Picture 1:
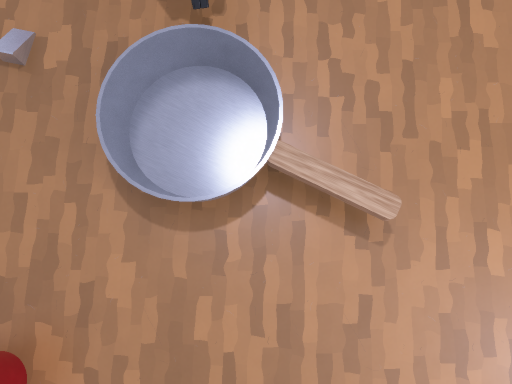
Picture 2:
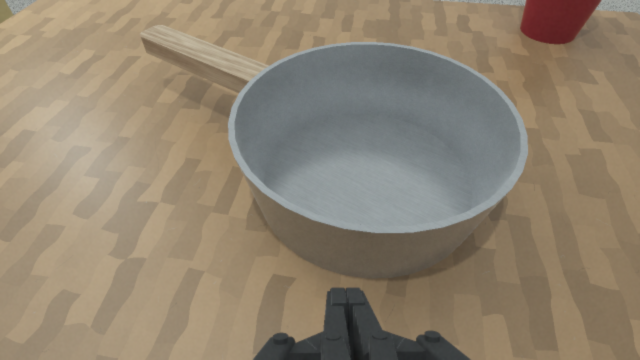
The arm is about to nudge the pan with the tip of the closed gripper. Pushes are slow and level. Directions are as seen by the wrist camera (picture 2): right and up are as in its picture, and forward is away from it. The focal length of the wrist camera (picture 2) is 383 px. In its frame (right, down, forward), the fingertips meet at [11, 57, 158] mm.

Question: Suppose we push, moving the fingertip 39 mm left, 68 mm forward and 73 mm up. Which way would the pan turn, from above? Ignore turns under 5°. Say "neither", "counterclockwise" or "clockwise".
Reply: clockwise

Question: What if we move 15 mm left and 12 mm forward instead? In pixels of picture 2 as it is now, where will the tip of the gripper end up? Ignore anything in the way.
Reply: [311, 308]

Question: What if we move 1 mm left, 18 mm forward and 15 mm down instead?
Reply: [341, 336]
